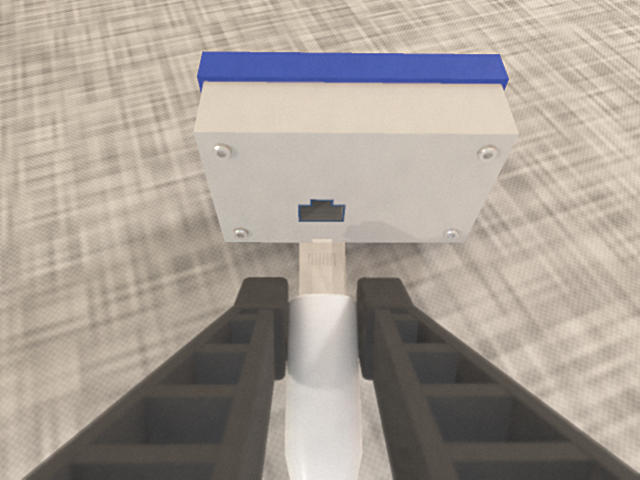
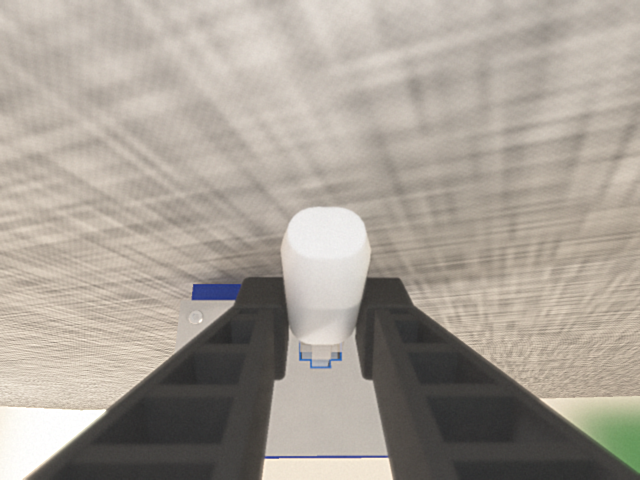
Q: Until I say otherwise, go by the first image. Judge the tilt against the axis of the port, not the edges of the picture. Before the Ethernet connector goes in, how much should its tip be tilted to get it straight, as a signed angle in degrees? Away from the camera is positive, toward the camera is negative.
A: +9°

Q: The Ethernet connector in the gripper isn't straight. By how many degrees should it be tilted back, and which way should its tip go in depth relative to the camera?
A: 9°, tip away from the camera

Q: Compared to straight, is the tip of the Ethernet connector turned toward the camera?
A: Yes
